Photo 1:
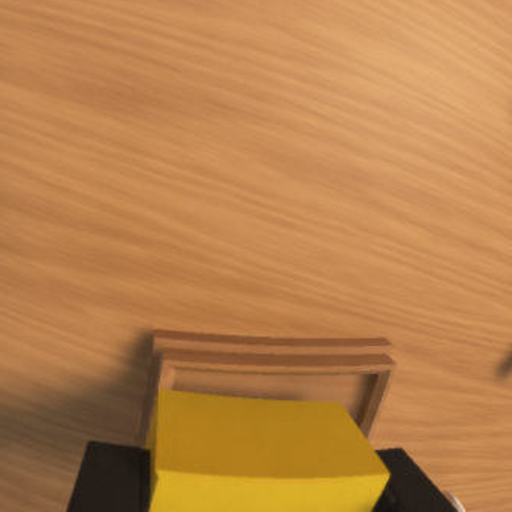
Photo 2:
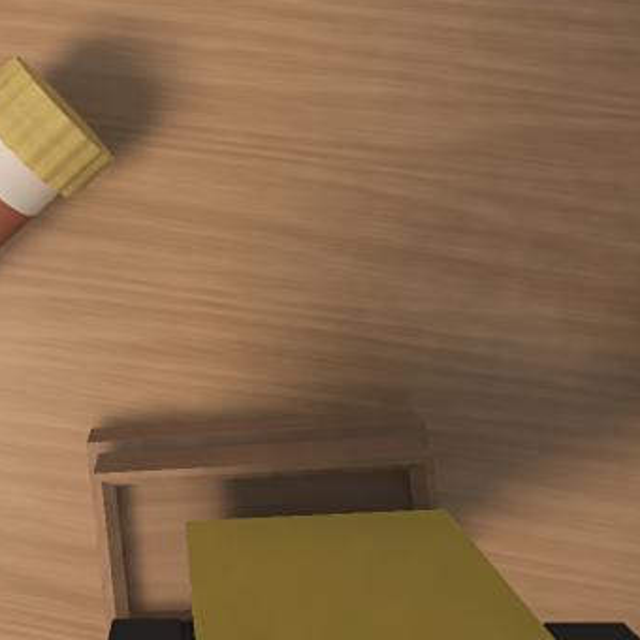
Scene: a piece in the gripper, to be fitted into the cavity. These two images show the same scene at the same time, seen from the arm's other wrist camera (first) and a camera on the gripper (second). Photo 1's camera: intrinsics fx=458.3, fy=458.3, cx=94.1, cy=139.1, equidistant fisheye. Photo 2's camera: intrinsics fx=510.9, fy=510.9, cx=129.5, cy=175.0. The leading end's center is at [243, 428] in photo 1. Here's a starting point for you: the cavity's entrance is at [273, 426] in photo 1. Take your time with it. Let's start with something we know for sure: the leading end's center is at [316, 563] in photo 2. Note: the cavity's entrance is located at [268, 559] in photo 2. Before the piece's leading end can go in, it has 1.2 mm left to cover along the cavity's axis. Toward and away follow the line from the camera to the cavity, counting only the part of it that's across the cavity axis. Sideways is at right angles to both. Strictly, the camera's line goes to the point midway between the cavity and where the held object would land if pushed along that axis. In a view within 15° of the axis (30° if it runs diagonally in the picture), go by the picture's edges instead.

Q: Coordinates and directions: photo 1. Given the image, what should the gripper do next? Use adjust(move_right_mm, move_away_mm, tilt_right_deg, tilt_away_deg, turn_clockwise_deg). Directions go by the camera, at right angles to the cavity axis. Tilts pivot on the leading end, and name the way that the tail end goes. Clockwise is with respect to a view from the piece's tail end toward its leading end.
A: adjust(6.3, 3.5, 1, 3, -2)

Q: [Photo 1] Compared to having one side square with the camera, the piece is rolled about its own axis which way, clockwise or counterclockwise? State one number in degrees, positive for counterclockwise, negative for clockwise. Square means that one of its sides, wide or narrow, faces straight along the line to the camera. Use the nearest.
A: -27
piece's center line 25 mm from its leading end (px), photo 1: [263, 502]
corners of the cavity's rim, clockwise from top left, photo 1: [176, 374], [382, 376], [351, 462], [157, 463]
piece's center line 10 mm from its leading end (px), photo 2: [339, 620]
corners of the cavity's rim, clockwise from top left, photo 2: [113, 491], [414, 476], [431, 631], [129, 638]
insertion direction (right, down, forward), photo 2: [0.09, 0.00, 1.00]
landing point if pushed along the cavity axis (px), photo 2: [314, 557]
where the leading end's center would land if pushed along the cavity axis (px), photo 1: [242, 425]

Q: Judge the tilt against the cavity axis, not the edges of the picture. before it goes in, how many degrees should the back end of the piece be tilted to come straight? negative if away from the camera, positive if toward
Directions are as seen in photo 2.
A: +2°

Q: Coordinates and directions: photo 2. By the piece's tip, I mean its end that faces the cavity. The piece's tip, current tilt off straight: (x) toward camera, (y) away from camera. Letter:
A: x
